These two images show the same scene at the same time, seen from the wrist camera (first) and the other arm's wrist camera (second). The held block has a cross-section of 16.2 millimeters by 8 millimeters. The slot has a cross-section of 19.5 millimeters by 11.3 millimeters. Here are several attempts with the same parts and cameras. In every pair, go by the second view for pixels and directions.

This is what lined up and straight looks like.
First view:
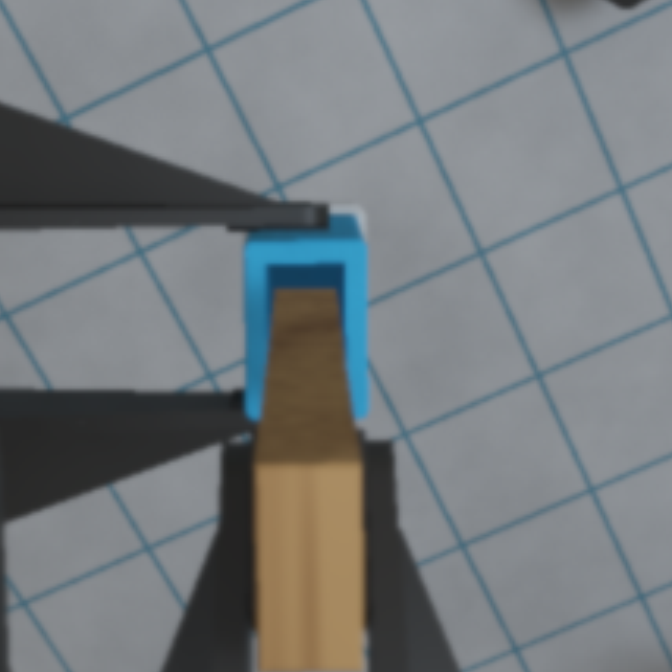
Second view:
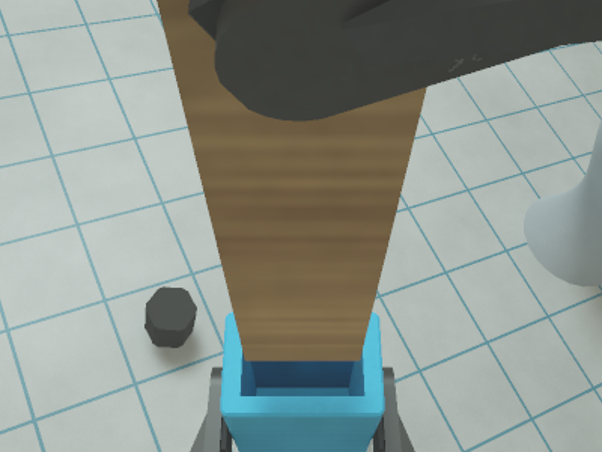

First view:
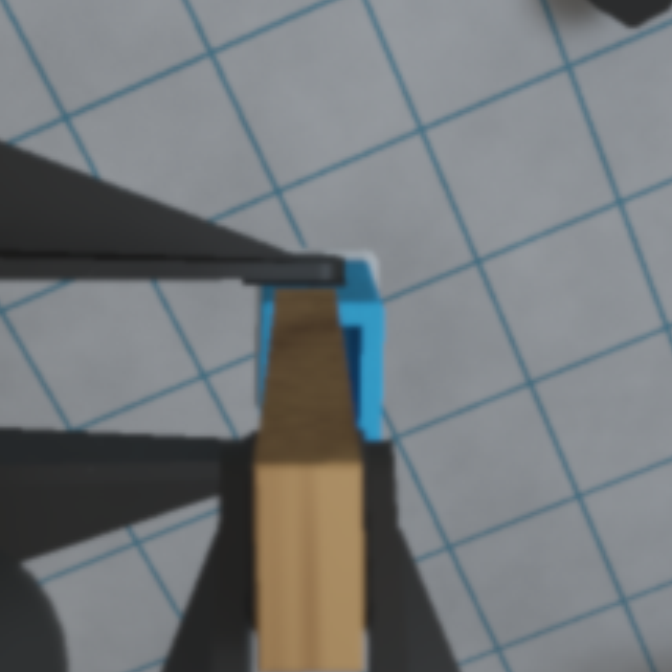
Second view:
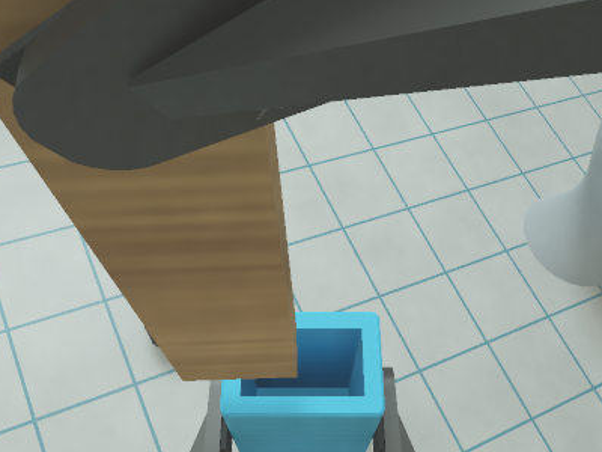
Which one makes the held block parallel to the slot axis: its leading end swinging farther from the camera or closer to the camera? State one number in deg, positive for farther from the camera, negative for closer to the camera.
0

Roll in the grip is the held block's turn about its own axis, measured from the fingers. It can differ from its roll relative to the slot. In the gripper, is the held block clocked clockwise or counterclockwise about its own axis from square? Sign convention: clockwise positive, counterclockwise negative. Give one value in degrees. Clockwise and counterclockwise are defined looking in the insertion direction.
0

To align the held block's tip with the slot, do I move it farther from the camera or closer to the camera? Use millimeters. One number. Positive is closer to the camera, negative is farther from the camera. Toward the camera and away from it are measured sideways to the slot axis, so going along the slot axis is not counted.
-1.2

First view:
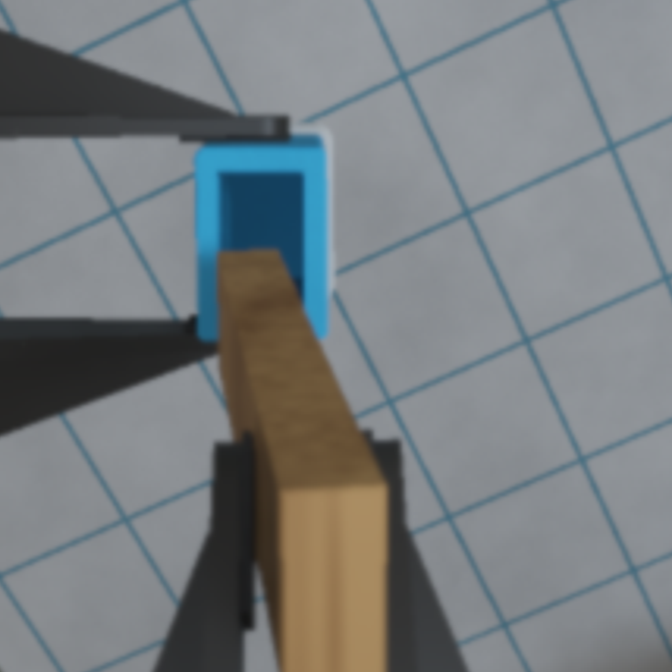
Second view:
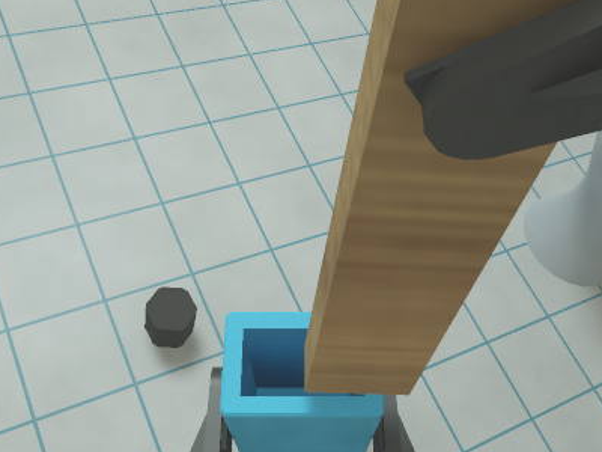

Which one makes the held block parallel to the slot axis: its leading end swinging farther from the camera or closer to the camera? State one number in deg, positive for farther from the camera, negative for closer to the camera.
7

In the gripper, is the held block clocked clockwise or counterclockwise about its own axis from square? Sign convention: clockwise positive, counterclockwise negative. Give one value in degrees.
0

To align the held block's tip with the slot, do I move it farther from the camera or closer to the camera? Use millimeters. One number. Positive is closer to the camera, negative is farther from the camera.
-0.8

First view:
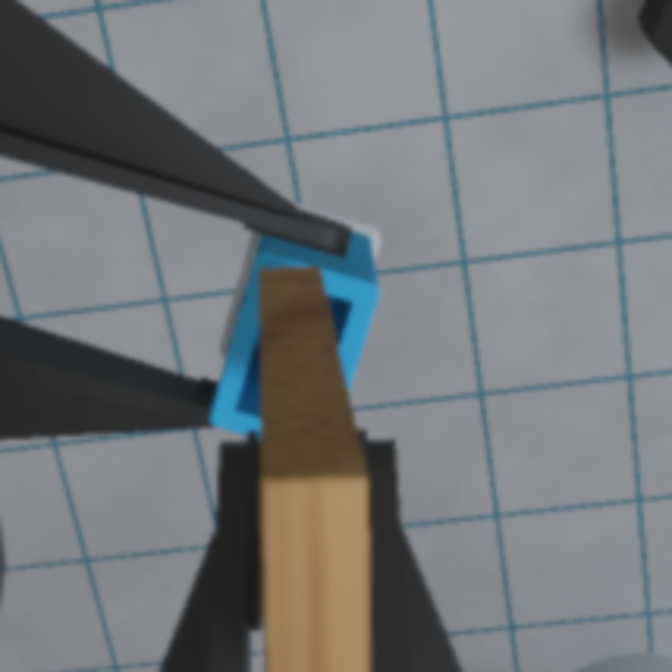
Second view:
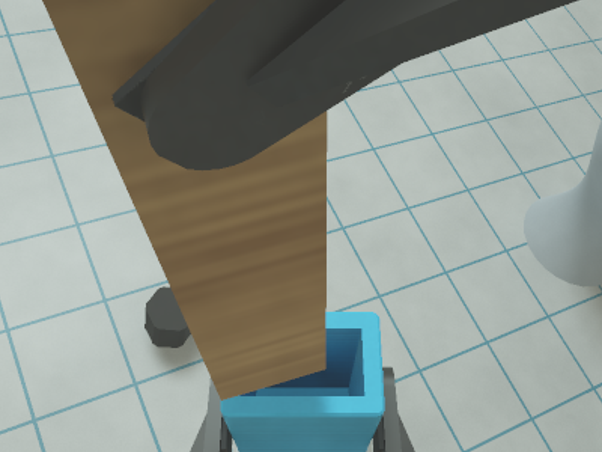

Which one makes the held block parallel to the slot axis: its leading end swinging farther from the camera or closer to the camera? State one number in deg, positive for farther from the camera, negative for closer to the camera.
3

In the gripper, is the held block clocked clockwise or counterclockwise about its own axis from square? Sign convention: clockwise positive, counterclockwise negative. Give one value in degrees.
0

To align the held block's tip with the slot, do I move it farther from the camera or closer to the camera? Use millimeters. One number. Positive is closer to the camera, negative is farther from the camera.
-1.3
